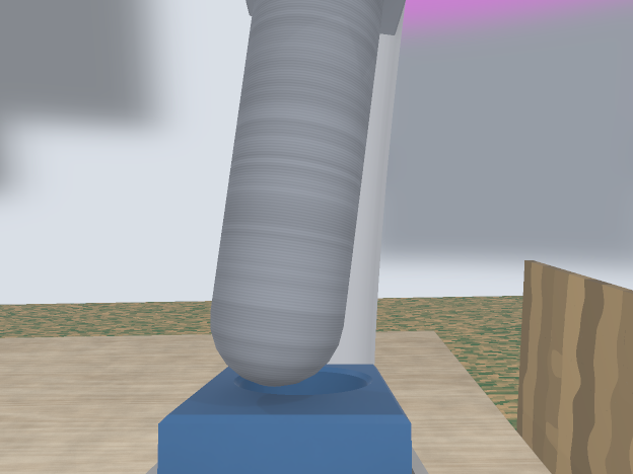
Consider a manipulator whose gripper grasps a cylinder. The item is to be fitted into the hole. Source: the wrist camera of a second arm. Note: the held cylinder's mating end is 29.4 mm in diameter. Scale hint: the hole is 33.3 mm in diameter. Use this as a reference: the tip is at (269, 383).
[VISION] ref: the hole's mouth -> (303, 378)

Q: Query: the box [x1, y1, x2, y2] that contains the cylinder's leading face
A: [256, 380, 282, 386]

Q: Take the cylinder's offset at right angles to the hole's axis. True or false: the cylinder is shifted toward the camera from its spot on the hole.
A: True

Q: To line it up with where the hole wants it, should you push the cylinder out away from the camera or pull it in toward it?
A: Push out

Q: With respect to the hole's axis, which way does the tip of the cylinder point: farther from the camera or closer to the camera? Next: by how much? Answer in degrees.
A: 1° farther

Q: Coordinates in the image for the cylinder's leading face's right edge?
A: (282, 384)

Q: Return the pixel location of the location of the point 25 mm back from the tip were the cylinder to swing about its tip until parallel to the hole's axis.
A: (270, 270)

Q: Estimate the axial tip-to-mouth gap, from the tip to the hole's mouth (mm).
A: 2.6

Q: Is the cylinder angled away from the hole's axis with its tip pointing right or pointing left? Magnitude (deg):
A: 7° left

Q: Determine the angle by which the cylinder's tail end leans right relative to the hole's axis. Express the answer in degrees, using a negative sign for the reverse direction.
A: +7

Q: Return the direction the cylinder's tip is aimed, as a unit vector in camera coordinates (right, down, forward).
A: [-0.13, 0.99, -0.06]

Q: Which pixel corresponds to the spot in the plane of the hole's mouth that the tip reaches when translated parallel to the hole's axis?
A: (269, 394)
